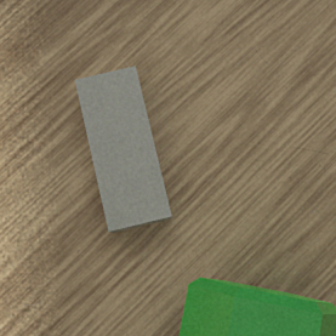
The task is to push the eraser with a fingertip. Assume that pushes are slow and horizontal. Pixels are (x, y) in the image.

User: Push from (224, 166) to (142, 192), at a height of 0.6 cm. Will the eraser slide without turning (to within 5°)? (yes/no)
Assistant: no
